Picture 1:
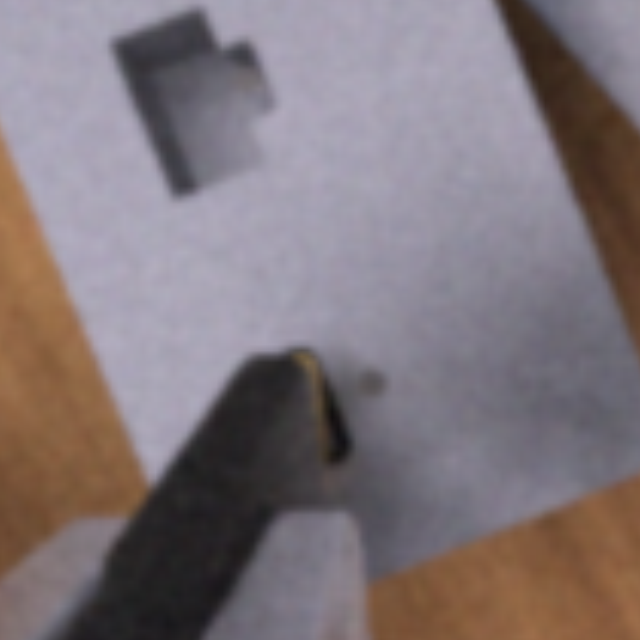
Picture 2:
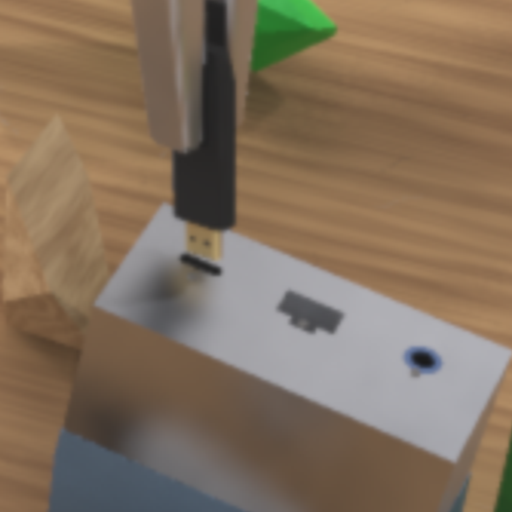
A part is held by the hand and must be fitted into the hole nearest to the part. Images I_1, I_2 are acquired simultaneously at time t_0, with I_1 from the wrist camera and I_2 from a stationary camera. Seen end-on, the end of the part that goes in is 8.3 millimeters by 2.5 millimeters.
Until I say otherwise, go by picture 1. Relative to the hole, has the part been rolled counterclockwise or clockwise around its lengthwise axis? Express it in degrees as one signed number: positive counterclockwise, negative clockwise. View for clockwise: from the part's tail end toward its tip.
-19.6

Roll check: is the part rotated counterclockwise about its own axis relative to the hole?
no

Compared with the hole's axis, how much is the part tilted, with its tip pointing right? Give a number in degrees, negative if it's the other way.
5.0

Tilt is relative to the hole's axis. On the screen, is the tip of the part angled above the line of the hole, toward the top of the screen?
Yes

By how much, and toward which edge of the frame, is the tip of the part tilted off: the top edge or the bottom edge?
20.5° toward the top edge

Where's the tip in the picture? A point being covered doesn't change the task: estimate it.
[306, 408]

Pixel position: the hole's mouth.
[314, 406]

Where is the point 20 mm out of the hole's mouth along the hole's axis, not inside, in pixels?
[274, 407]

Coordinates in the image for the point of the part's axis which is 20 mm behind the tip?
[238, 523]

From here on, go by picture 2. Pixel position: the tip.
[203, 254]

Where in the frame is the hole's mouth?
[200, 264]

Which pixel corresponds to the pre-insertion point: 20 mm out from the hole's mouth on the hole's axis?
[221, 188]

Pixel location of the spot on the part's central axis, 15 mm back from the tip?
[203, 183]

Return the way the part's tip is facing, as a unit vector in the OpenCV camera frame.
[0.04, 0.92, 0.38]

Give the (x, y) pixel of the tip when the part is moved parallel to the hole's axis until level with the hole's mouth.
[201, 263]

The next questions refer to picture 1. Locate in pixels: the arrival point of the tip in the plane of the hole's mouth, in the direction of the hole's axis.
[310, 408]

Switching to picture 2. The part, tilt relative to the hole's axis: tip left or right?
right

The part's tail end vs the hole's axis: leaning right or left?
left
